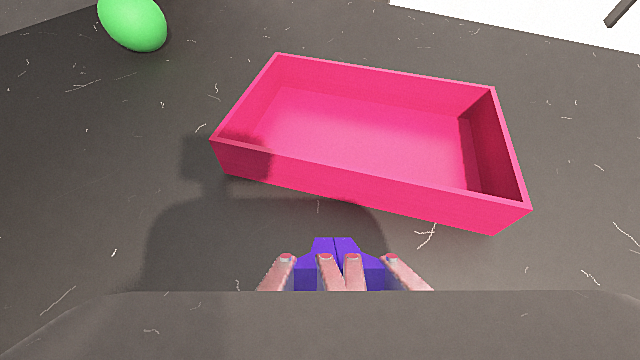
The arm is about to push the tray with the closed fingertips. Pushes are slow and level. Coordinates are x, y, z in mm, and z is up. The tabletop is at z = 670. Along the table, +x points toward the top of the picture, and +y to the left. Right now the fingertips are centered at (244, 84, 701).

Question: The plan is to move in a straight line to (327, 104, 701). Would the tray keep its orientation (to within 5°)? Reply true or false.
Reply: false
